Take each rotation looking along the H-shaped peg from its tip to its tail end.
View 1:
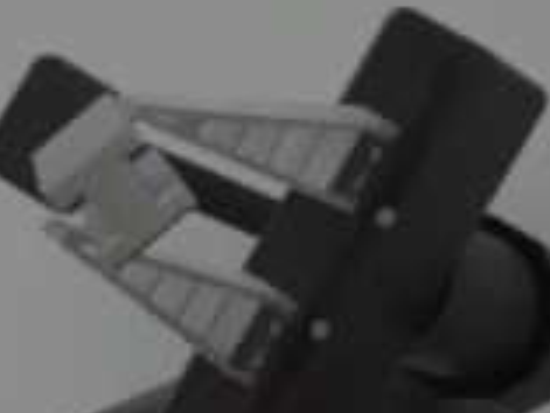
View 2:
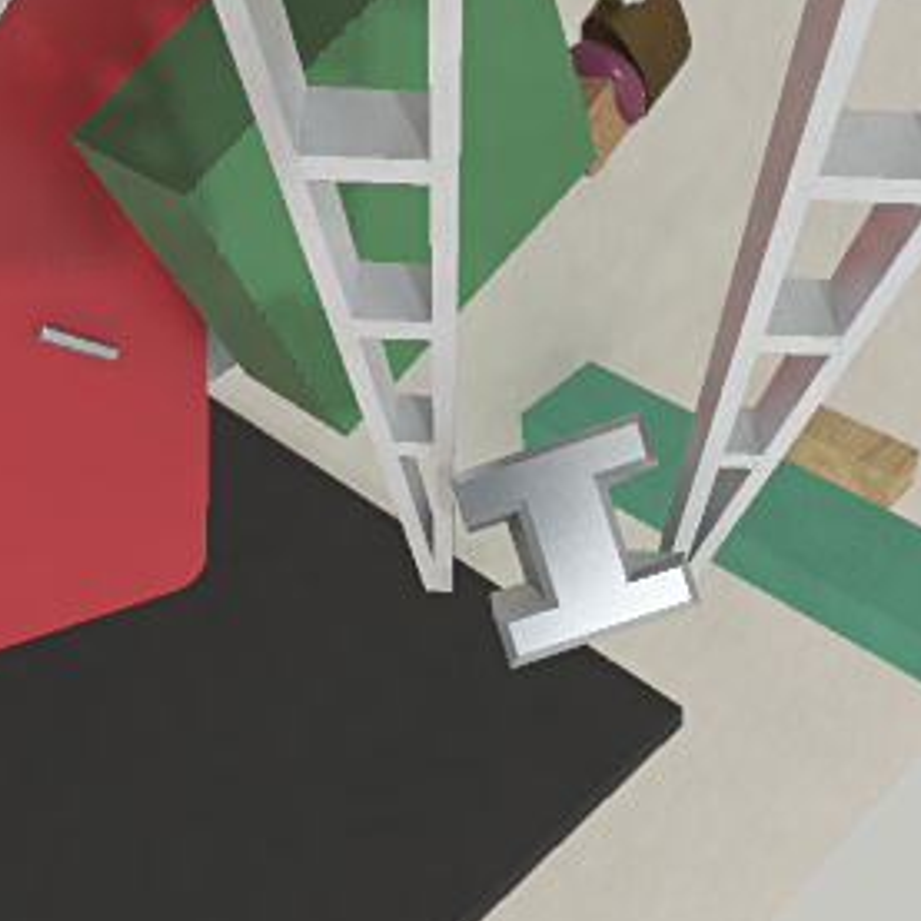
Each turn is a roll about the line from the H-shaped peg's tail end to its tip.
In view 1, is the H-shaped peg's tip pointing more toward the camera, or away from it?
toward
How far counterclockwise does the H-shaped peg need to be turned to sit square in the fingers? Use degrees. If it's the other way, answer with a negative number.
20
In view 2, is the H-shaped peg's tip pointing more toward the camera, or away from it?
away
